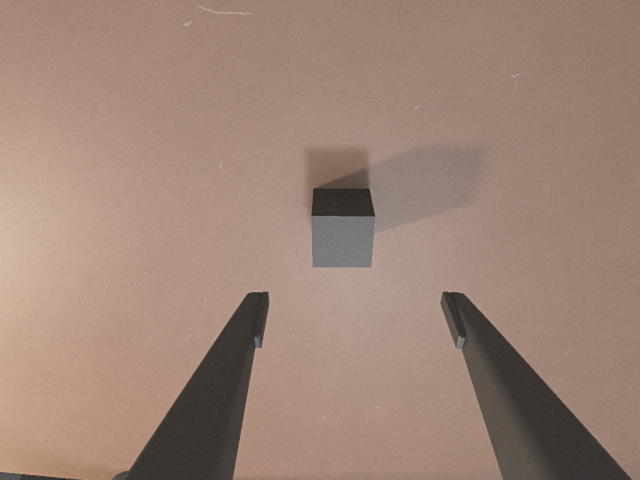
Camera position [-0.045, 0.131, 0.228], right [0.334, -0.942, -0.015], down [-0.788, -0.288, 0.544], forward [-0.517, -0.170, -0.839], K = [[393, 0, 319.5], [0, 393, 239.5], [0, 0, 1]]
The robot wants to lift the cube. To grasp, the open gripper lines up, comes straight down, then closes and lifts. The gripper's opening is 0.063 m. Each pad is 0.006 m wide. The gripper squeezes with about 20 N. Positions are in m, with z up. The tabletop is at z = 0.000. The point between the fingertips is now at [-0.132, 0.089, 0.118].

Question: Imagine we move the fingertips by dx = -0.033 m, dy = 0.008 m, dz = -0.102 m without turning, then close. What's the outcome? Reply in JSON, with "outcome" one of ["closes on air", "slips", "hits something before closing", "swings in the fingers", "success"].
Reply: {"outcome": "hits something before closing"}
